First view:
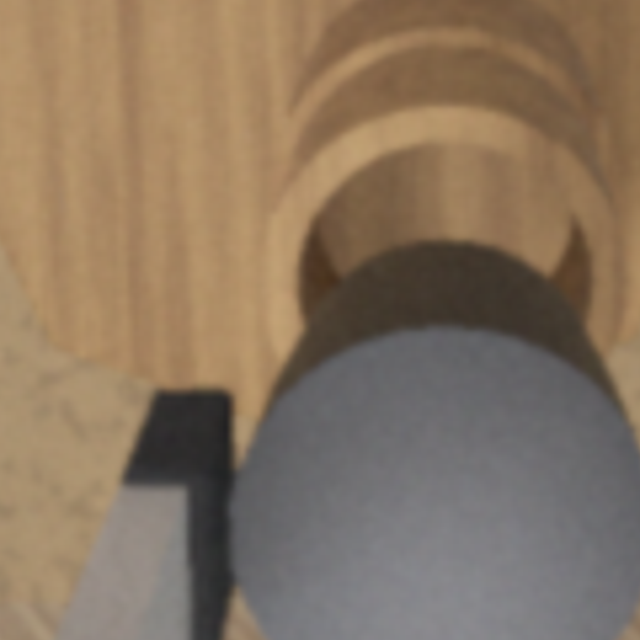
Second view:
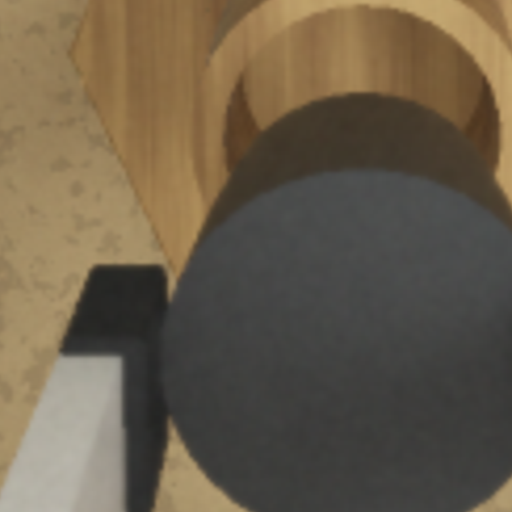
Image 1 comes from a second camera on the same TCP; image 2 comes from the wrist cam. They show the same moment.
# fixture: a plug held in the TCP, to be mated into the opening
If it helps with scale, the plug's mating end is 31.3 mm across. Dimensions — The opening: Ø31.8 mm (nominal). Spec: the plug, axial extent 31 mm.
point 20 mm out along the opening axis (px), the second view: (362, 200)
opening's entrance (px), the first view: (445, 284)
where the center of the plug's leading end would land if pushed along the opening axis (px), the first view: (445, 284)
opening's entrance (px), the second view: (362, 140)
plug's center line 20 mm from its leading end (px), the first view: (444, 473)
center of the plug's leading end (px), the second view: (362, 227)
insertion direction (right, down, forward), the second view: [-0.04, -0.21, 0.98]
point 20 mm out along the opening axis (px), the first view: (444, 352)
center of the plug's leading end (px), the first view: (444, 382)
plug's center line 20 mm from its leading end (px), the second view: (362, 309)
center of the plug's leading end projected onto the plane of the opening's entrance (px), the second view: (362, 140)
